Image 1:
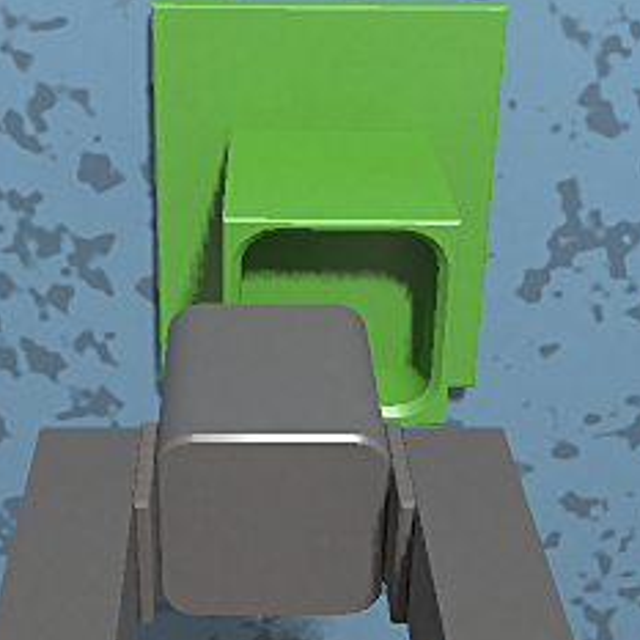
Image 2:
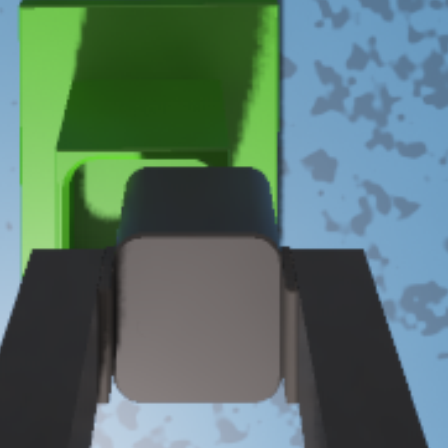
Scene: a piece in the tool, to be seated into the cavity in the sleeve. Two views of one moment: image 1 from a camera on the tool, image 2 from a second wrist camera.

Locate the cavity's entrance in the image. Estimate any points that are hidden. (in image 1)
[337, 326]

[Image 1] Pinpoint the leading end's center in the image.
[266, 384]

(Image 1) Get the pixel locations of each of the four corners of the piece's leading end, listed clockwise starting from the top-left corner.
[171, 305], [363, 305], [355, 459], [175, 459]

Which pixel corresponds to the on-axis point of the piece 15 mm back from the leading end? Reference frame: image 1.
[268, 456]

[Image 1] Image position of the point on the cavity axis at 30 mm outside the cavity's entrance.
[352, 452]

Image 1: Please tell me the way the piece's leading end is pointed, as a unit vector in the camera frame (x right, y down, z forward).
[0.00, -0.41, 0.91]

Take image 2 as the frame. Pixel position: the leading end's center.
[197, 238]

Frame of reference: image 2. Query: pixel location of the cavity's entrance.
[142, 234]

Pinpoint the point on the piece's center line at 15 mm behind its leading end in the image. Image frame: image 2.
[197, 278]

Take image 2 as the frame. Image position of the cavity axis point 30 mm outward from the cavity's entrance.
[138, 326]

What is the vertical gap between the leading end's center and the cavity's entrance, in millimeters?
9.4

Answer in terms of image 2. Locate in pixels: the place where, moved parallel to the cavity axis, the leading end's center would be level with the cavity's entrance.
[196, 213]

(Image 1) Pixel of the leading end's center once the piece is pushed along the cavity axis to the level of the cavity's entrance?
[266, 349]

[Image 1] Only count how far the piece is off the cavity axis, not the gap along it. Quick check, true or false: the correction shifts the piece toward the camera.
True

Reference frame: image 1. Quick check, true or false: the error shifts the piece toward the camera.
False

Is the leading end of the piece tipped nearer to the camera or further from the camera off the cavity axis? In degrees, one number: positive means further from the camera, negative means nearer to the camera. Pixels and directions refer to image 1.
-3.3

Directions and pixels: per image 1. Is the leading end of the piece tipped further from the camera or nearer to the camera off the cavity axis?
nearer
